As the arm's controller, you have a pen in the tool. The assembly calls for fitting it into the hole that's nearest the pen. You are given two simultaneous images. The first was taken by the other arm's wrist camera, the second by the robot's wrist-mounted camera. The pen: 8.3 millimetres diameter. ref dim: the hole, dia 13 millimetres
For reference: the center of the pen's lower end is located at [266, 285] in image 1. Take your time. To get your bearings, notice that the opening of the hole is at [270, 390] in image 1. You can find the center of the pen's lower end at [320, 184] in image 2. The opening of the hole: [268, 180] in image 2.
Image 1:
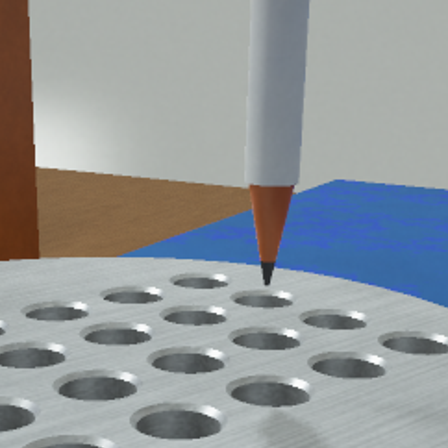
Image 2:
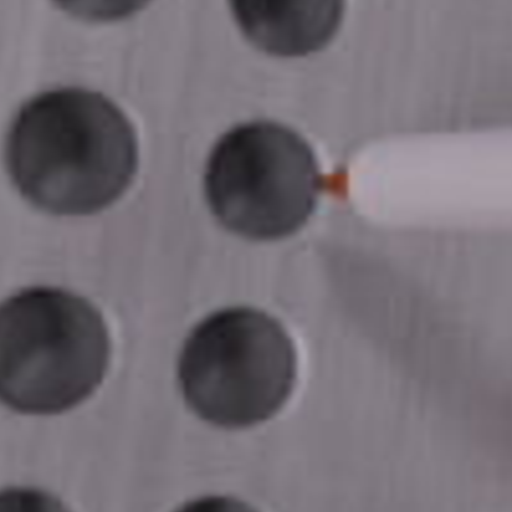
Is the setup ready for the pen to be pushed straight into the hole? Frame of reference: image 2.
Yes. It's lined up and straight, so push it straight in.
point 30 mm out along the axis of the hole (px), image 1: [280, 206]
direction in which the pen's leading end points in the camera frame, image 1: [-0.02, 0.92, 0.38]
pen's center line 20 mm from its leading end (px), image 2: [408, 181]
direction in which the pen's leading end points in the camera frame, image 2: [-0.58, 0.00, 0.82]
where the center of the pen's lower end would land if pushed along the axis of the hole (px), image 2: [255, 185]
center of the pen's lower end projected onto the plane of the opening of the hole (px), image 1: [261, 389]
